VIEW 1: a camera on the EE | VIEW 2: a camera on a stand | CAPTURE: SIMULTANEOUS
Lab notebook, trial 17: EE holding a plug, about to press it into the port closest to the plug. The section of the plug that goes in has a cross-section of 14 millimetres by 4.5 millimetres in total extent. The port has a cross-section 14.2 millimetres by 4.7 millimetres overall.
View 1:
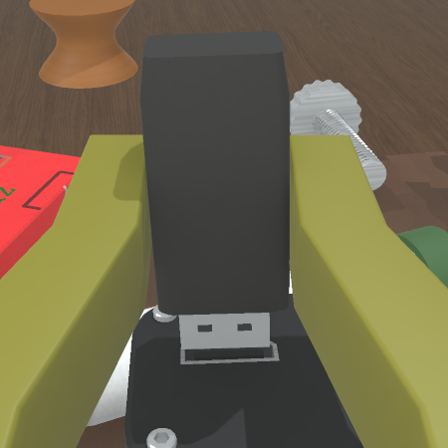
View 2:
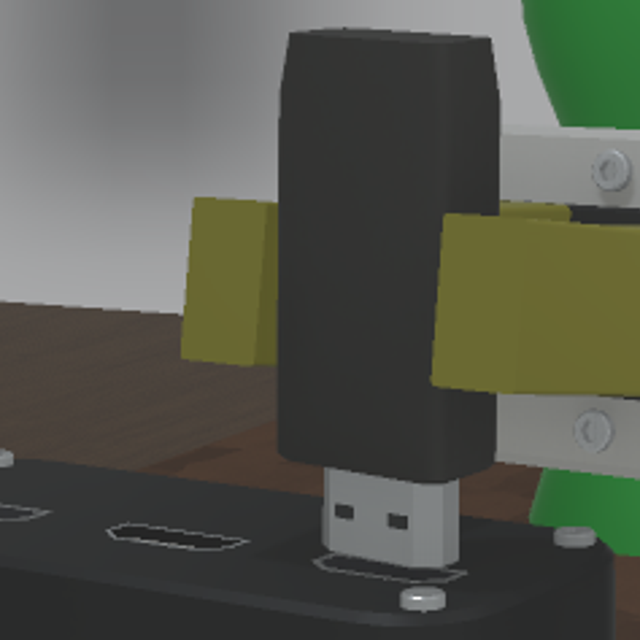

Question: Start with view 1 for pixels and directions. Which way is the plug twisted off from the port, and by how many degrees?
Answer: Clockwise, 3°
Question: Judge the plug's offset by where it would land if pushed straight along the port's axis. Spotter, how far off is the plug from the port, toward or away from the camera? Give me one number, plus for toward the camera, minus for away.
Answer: -0.6 mm
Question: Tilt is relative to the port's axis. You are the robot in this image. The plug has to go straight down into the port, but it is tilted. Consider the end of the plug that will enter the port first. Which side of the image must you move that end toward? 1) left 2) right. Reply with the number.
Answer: 1
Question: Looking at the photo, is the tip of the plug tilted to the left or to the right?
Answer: To the right.
